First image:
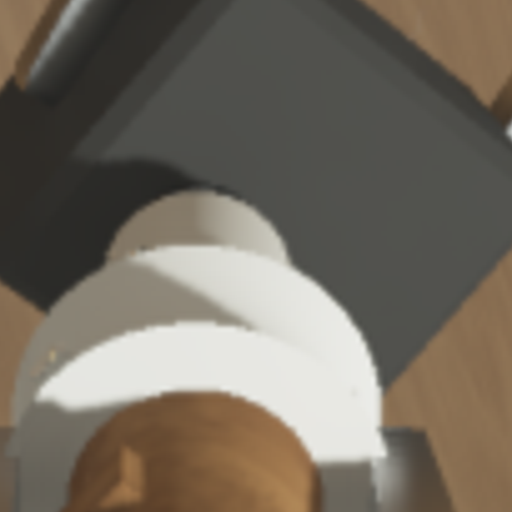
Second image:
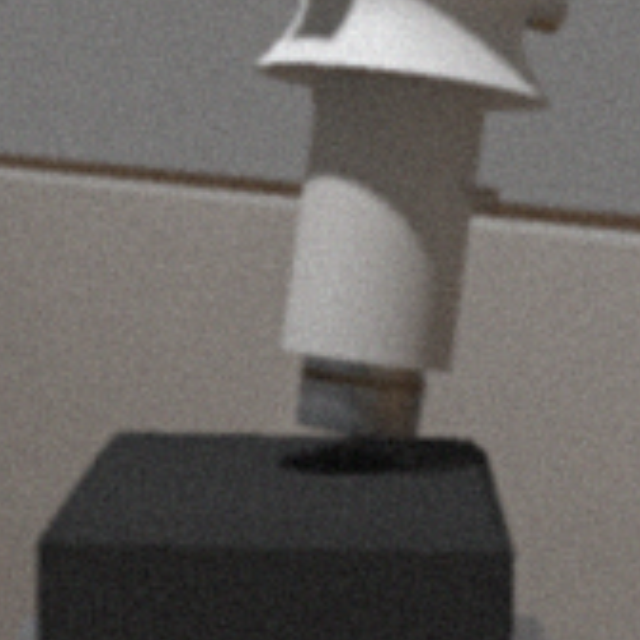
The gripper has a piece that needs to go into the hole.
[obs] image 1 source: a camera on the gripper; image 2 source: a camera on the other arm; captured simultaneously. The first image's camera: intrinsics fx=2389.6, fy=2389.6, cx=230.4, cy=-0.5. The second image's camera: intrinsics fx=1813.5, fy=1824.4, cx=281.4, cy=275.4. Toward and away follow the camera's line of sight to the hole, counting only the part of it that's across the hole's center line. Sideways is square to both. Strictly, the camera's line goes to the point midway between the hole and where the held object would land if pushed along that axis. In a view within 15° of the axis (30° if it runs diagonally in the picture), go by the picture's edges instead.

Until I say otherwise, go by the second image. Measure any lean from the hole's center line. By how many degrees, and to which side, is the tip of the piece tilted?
7° to the left

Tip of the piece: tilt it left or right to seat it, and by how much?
Right by 7°

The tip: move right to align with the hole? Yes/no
No

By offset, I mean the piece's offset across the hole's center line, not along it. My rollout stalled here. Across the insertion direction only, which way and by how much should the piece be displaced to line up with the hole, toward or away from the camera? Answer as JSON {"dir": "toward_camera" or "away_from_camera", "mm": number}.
{"dir": "away_from_camera", "mm": 1}

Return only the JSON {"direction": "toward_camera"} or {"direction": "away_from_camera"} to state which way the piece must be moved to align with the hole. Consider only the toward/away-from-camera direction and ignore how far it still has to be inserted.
{"direction": "away_from_camera"}

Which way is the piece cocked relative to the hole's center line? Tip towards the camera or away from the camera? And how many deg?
Towards, 7°

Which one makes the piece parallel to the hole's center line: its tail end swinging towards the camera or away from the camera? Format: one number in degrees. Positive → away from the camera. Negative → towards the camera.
-7

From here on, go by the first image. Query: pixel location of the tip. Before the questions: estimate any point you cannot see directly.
(197, 248)

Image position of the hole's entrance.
(195, 250)

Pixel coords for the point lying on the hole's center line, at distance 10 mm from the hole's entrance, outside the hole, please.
(214, 293)

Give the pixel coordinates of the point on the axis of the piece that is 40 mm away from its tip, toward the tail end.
(195, 459)

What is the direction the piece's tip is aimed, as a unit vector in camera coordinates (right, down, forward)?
[-0.01, -0.29, 0.96]

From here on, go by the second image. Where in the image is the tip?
(356, 430)

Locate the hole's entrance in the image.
(343, 460)

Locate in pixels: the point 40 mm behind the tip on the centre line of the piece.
(412, 12)

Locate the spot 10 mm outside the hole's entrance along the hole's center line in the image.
(344, 357)

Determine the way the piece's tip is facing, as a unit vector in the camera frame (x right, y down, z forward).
[-0.13, 0.99, 0.00]

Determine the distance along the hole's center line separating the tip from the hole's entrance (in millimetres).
3 mm

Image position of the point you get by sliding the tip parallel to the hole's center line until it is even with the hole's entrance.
(356, 463)

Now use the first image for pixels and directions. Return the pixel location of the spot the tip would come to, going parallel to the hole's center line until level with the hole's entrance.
(191, 235)

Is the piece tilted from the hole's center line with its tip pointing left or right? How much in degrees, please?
Right, 9°
